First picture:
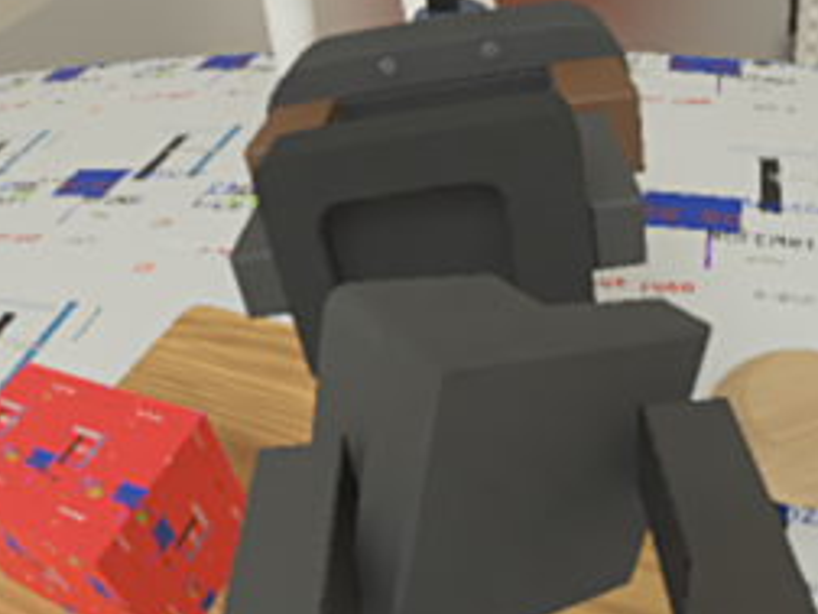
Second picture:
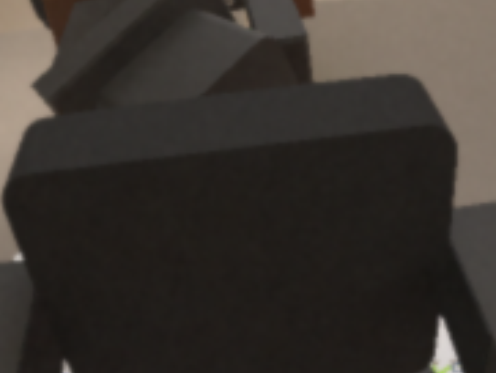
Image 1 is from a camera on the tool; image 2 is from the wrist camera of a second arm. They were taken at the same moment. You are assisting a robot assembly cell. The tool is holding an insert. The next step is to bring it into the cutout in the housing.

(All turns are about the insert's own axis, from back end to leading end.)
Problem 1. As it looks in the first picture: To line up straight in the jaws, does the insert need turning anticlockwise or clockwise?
anticlockwise
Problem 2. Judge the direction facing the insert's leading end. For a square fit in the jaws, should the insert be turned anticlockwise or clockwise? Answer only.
clockwise
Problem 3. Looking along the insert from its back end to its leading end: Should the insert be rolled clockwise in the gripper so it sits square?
no
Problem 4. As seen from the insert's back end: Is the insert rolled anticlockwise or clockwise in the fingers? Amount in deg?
clockwise, 20°
